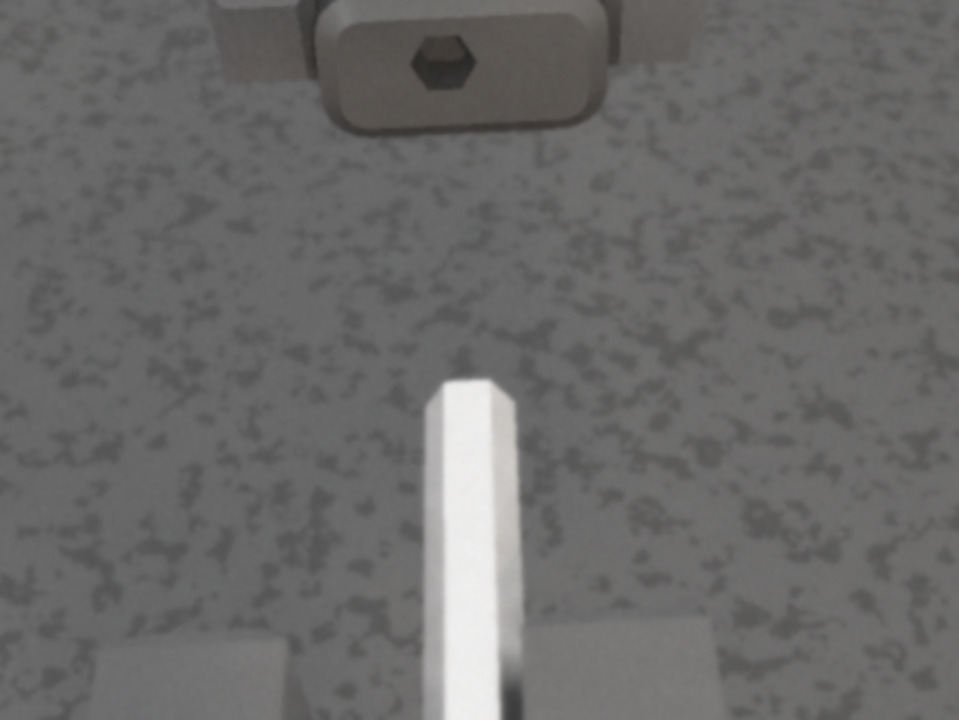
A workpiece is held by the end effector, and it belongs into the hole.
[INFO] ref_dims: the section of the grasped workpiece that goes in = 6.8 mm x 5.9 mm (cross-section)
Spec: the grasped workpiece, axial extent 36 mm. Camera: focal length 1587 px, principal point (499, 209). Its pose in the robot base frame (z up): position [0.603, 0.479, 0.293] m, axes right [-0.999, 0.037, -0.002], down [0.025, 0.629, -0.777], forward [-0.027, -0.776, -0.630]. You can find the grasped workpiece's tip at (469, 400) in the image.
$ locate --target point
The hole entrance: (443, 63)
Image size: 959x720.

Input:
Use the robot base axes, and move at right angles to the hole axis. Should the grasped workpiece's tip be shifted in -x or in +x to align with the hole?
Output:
+x

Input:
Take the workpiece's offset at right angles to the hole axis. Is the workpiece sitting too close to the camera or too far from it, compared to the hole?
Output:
Too far

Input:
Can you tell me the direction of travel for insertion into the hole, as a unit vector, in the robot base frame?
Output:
[0.00, -0.98, -0.17]

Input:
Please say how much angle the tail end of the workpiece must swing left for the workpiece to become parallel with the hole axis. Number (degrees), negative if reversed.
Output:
-0.5

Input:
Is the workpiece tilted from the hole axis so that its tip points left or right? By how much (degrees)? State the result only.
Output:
0.5° right

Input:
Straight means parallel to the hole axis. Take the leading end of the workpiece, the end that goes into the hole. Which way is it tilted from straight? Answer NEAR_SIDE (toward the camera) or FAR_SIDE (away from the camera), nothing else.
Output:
NEAR_SIDE

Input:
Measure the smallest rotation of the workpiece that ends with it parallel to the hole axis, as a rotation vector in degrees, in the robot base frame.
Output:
[18, 0, 1]

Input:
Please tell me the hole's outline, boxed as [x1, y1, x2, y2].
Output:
[411, 35, 475, 90]

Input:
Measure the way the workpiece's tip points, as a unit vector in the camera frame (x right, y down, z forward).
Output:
[-0.03, -0.73, 0.69]

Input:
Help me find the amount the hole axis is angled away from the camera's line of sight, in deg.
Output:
23.8

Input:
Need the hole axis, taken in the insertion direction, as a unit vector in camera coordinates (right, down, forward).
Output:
[-0.04, -0.49, 0.87]

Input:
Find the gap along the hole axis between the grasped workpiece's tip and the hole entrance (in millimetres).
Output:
61.5

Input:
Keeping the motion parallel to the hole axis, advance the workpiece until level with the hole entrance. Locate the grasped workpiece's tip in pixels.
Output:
(458, 70)

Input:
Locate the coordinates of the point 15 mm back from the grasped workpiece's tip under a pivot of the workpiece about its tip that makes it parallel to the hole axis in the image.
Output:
(474, 531)
